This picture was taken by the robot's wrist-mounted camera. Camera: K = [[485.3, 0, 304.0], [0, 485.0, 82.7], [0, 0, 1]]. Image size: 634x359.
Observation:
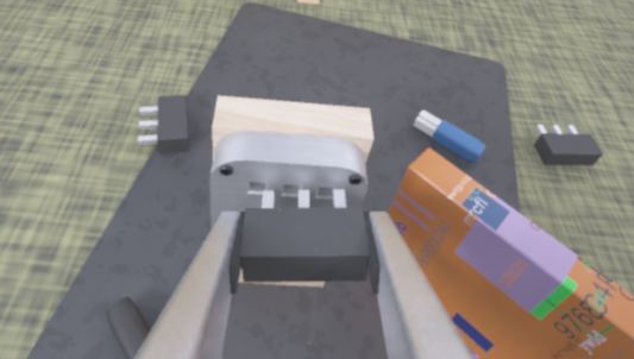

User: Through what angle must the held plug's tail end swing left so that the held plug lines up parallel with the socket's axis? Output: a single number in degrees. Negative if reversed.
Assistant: +1
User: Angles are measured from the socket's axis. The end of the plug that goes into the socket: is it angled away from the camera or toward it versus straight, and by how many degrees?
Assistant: Away from the camera, 9°
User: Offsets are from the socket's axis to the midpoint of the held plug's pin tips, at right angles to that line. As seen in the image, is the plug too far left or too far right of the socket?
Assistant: Too far right
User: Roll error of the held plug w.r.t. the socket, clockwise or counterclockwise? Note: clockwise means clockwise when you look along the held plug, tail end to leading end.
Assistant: counterclockwise
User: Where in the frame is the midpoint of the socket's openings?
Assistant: [292, 190]
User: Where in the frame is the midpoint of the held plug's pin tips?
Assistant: [303, 193]
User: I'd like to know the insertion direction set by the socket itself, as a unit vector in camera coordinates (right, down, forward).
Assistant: [0.00, -0.69, 0.72]
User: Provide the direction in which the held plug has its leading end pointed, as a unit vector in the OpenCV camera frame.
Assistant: [-0.01, -0.57, 0.82]
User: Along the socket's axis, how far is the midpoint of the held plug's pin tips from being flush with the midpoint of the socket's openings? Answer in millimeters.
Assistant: 2 mm
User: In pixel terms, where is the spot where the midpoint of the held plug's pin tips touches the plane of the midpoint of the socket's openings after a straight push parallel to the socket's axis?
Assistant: [303, 188]
